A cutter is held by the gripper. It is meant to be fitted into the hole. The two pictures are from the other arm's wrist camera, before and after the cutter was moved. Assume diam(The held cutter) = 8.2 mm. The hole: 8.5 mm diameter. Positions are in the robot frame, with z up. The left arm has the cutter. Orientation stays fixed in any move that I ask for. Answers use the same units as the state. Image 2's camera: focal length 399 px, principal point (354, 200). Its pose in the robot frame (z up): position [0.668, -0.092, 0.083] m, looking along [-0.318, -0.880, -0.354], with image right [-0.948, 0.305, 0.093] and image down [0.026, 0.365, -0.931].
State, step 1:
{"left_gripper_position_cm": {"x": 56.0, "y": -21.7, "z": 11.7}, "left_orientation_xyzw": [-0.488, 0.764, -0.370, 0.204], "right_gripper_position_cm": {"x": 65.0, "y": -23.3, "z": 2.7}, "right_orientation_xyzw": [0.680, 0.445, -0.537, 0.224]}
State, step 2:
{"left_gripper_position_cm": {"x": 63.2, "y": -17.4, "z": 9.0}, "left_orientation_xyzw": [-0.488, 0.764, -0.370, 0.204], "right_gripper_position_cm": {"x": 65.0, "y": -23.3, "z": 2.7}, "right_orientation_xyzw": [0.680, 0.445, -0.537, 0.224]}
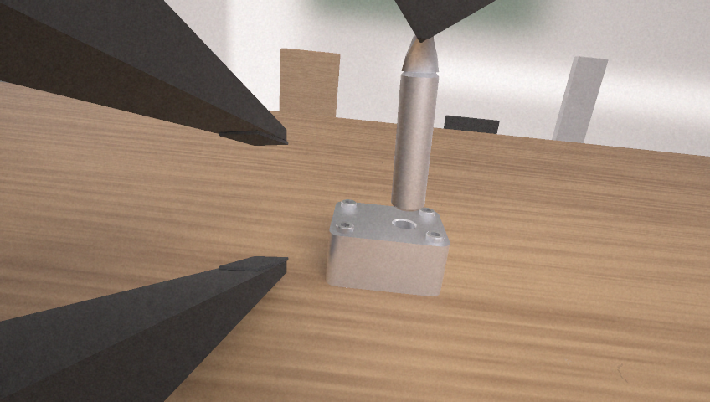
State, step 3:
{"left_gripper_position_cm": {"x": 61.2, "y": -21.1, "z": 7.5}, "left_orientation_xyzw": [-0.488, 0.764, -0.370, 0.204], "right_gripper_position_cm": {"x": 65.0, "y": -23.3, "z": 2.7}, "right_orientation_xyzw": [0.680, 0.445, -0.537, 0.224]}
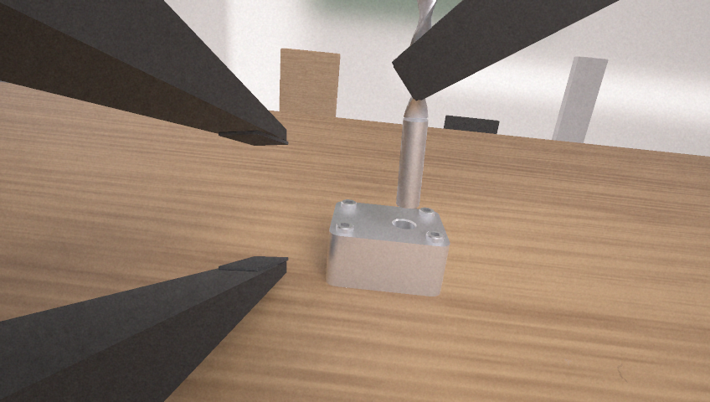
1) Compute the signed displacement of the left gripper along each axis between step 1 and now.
{"x": 5.2, "y": 0.6, "z": -4.2}
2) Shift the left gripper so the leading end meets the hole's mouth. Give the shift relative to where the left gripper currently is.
{"x": -0.5, "y": -1.0, "z": -1.2}
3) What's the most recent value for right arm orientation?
[0.680, 0.445, -0.537, 0.224]
